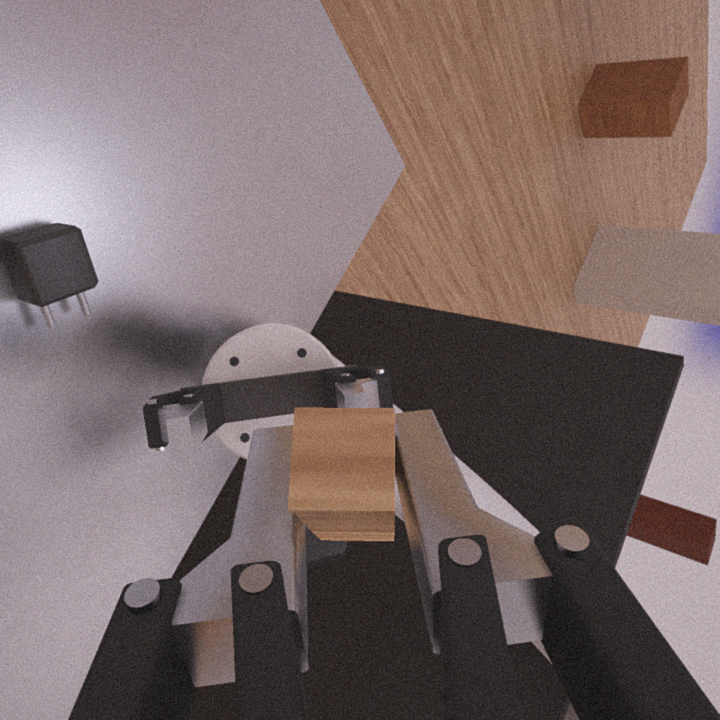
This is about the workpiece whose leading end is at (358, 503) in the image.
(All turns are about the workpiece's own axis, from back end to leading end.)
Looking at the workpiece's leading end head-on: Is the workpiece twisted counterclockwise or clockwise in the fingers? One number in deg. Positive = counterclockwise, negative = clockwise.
8.0

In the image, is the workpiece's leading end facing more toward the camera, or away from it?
away
